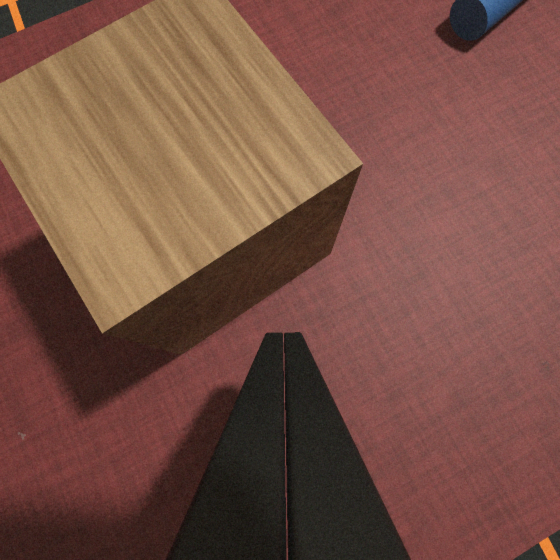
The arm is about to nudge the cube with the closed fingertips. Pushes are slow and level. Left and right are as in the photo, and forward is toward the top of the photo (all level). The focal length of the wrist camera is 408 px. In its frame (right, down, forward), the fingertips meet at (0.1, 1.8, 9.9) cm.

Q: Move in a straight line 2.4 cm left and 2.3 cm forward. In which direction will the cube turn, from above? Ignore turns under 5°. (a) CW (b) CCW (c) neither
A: a
